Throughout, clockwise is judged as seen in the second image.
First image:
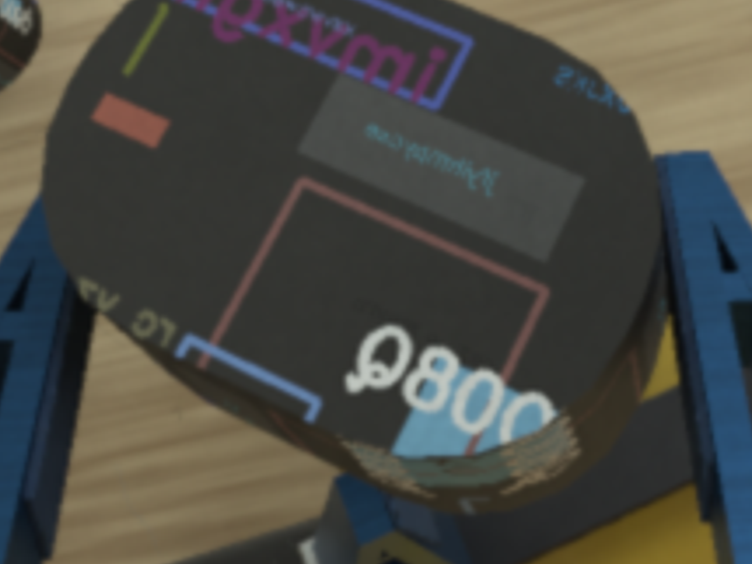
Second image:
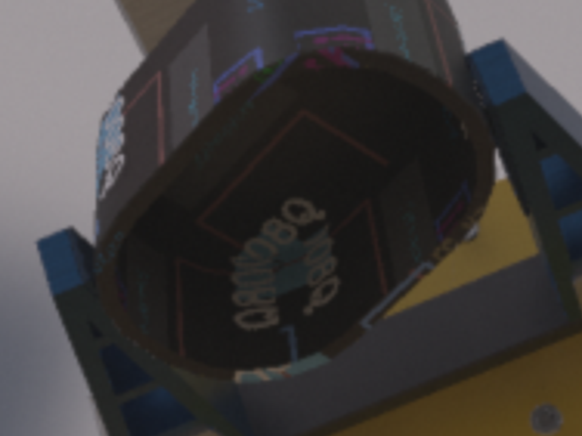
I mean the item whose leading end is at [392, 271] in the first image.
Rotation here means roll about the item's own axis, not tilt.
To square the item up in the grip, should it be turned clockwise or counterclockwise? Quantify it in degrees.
29 degrees clockwise

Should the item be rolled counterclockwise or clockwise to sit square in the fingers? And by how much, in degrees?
29 degrees clockwise
